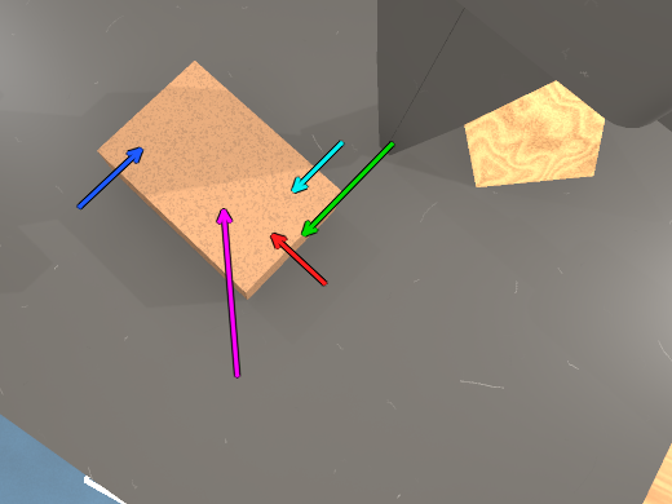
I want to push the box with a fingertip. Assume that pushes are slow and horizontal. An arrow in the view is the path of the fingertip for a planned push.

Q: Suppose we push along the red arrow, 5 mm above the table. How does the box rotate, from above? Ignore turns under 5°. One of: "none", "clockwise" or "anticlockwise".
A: none
